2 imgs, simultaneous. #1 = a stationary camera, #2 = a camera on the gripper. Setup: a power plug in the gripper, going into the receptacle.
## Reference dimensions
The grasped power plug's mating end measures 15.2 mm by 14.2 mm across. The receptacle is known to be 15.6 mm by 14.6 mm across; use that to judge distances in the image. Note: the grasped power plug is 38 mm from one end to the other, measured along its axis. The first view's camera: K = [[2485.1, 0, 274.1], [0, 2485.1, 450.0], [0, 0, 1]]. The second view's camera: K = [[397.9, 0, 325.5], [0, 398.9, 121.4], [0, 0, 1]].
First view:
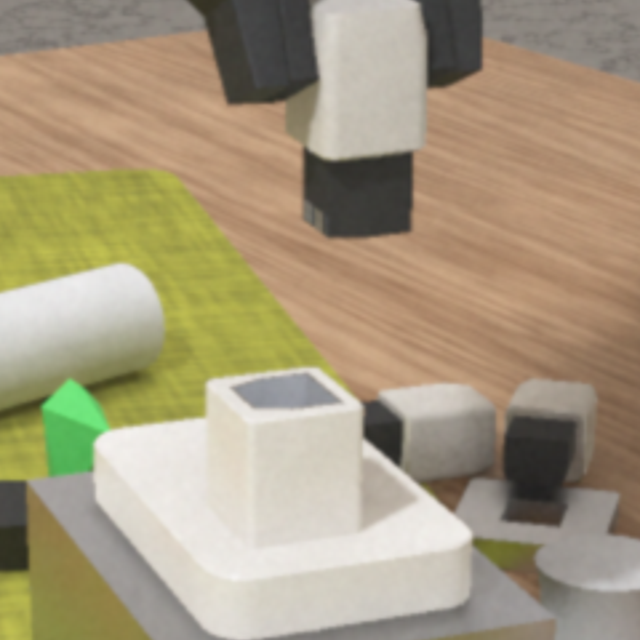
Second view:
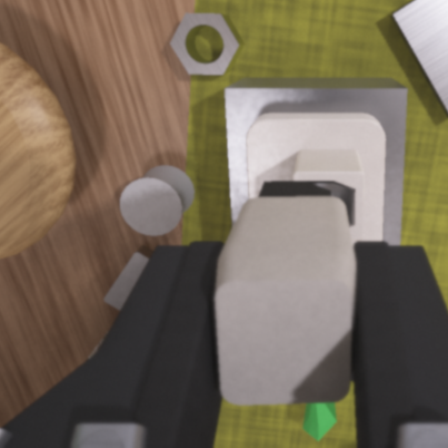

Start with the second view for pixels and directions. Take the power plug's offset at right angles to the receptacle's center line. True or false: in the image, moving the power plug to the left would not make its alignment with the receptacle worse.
False
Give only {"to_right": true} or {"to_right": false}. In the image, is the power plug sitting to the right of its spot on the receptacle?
{"to_right": false}
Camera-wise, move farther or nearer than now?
Farther
